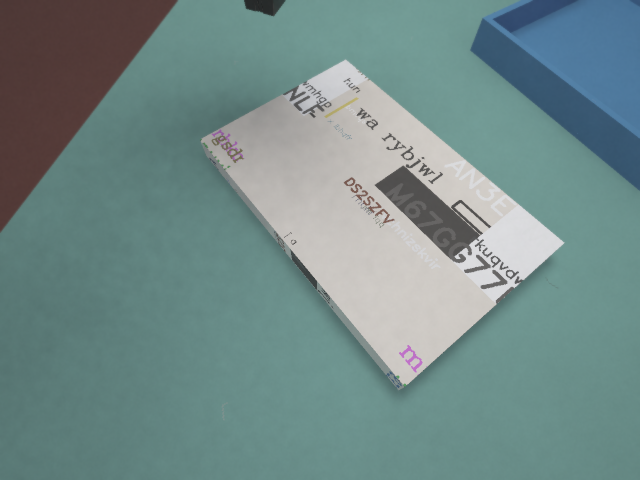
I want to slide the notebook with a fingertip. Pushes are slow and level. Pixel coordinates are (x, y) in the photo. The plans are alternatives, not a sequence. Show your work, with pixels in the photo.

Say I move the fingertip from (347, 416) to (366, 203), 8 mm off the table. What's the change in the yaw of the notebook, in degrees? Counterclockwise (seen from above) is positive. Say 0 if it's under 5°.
Center of mass: (367, 194)
The line of the push goes through the center of mass.
The fingertip meets that side 45° from head-on, so it slides along it, and the force ends up right of the center of mass.
That turns it counterclockwise.
Answer: 19

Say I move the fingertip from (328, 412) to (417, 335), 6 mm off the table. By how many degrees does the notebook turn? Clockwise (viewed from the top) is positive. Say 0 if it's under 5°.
Center of mass: (367, 194)
Looking along the push, its line passes 65 mm right of the center of mass.
Pushing on the right turns it counterclockwise.
Answer: -14

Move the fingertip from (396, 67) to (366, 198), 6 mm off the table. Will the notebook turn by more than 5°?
Center of mass: (367, 194)
The line of the push goes through the center of mass.
The fingertip meets that side 38° from head-on, so it slides along it, and the force ends up right of the center of mass.
That turns it counterclockwise.
Answer: Yes.

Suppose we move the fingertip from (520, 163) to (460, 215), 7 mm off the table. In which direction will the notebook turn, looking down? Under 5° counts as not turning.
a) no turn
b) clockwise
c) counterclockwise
Center of mass: (367, 194)
Looking along the push, its line passes 38 mm left of the center of mass.
Pushing on the left turns it clockwise.
Answer: b

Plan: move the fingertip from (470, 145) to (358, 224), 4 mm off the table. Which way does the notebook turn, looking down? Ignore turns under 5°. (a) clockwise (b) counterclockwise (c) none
Center of mass: (367, 194)
Looking along the push, its line passes 9 mm left of the center of mass.
Pushing on the left turns it clockwise.
Answer: a

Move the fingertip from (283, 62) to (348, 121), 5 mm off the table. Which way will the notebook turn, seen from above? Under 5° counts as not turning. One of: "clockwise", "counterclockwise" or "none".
Center of mass: (367, 194)
Looking along the push, its line passes 24 mm left of the center of mass.
Pushing on the left turns it clockwise.
Answer: clockwise

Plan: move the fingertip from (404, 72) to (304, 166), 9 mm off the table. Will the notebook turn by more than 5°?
Center of mass: (367, 194)
Looking along the push, its line passes 34 mm right of the center of mass.
Pushing on the right turns it counterclockwise.
Answer: Yes
